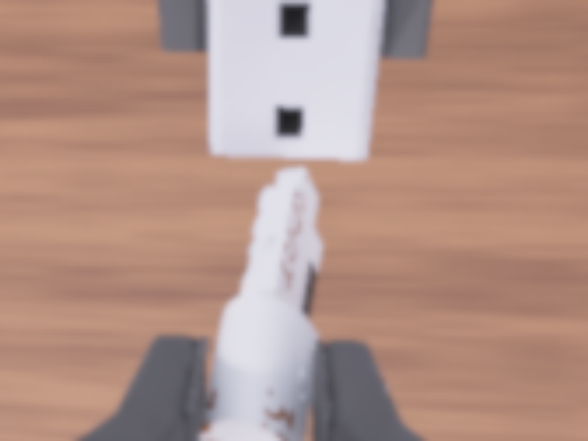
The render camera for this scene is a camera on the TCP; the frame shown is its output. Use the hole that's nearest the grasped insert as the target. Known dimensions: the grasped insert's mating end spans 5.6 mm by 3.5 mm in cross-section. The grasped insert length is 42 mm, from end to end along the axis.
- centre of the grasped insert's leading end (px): (298, 183)
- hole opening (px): (289, 122)
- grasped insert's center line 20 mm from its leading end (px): (276, 305)
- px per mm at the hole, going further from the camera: 5.3
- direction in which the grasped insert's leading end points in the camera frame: [0.15, -0.73, 0.66]
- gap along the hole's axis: 10 mm
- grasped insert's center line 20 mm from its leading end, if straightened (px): (297, 309)
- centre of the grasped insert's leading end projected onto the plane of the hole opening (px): (299, 128)
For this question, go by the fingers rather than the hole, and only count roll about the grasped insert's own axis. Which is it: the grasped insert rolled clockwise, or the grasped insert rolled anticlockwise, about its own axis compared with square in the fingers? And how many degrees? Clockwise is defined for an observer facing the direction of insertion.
Hard to tell from this view: somewhere between 16° anticlockwise and 44° anticlockwise. A closer look or another angle would help.
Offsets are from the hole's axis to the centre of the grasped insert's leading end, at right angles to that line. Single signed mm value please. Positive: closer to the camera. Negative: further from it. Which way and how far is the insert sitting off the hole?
-1
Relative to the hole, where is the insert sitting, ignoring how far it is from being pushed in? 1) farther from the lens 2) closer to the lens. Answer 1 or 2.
1
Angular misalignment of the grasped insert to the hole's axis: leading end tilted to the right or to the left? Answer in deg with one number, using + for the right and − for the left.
7
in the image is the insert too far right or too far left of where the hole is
too far right
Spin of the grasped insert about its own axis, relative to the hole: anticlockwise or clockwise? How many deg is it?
Unclear from this view: probably between 3° anticlockwise and 31° anticlockwise. I'd look again from closer, or from another side.
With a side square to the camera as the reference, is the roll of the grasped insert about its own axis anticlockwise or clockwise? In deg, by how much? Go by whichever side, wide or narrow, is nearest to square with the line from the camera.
Hard to tell from this view: somewhere between 3° anticlockwise and 31° anticlockwise. I'd look again from closer, or from another side.
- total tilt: 7°
